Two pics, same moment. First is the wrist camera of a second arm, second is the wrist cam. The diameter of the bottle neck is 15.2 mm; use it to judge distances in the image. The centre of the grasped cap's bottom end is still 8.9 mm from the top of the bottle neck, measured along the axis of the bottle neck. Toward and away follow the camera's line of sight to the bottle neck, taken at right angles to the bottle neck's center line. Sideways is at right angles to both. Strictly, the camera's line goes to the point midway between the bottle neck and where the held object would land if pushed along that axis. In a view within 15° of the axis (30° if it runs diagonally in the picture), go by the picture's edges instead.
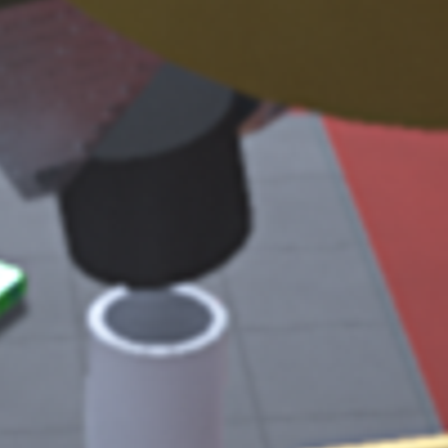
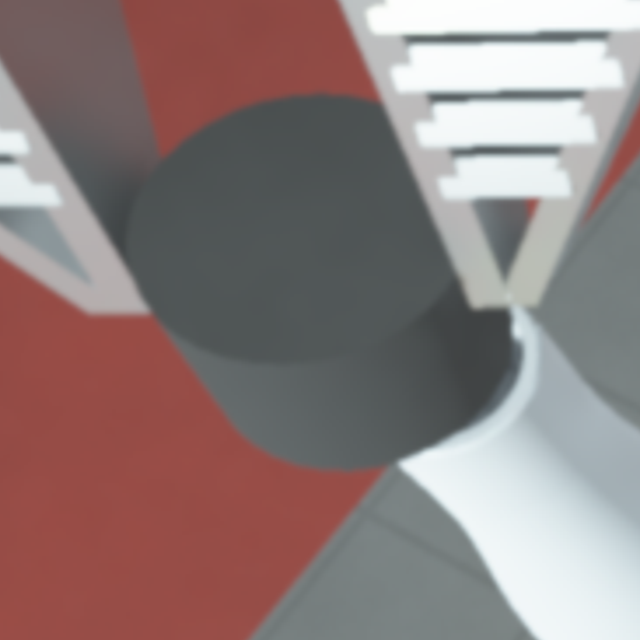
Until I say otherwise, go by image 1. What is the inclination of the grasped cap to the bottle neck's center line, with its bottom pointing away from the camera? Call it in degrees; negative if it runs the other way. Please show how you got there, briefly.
Bottom at [160, 232]
10 mm back along its center line: [146, 157]
If it were straight, that would be at [161, 150]
The difference has a component of 5.6 px nearer to the camera
At about 4.28 px/mm, that's 5.6 / 4.28 = 1.3 mm
Its top leans asin(1.3 / 10) = 7° that way, so its bottom points further from the camera
Answer: 7
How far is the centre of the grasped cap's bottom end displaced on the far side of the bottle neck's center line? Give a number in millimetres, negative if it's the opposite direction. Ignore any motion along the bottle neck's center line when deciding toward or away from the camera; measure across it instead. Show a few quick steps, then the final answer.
Image 1: bottom at [160, 232], bottle neck at [158, 317]
Image 2: bottom at [366, 343], bottle neck at [445, 367]
Let g be the gap along the axis, d the offset away from image 1's camera, and s the offset to the right in image 1
s ≈ 0.1 mm
In image 1 it looks 9.1 mm out along the axis: 0.85 g + 0.52 d = 9.1
In image 2 it looks -2.9 mm across the axis (right is positive): -0.99 d - 0.16 s = -2.9
Solving: g = 8.9 mm, d = 2.9 mm
Answer: 2.9
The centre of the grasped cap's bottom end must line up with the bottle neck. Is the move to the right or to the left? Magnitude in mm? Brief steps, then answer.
Bottom at [160, 232], bottle neck at [158, 317]
Gap along the axis ≈ 8.9 mm
Pushed straight on, it lands at [159, 303]
Its miss has a component of 0.9 px to the right
Scale that way ≈ 9.09 px/mm
Offset = 0.9 / 9.09 = 0.1 mm
Answer: left, 0.1 mm
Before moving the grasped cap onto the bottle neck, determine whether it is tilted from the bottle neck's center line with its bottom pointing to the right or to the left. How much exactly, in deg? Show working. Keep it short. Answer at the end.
Bottom at [160, 232]
10 mm back along its center line: [146, 157]
If it were straight, that would be at [161, 150]
The difference has a component of 15.3 px to the left
At about 9.32 px/mm, that's 15.3 / 9.32 = 1.6 mm
Its top leans asin(1.6 / 10) = 9° that way, so its bottom points to the right
Answer: right, 9°
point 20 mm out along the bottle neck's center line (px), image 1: [160, 153]
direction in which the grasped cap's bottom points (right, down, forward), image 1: [0.14, 0.87, 0.48]
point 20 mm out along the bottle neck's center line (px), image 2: [325, 240]
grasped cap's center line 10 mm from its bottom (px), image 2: [332, 277]
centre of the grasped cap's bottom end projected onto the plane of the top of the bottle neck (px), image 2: [417, 394]
